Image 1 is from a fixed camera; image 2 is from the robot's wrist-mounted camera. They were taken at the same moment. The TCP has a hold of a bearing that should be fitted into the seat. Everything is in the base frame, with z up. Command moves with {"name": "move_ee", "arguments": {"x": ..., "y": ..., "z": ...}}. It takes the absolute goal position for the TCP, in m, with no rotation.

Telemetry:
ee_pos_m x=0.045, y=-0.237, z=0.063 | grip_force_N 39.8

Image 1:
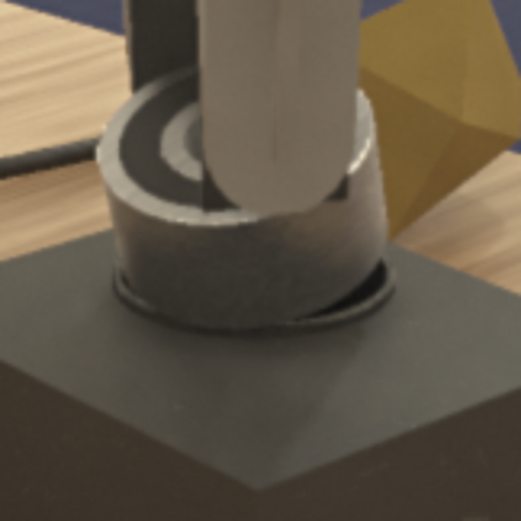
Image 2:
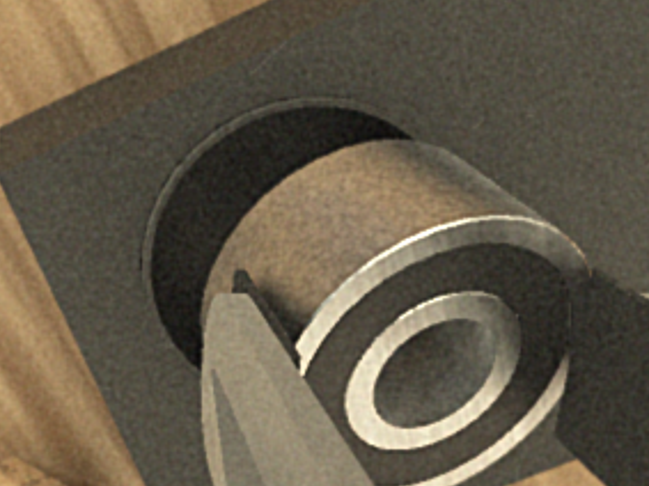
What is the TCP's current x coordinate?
0.045 m
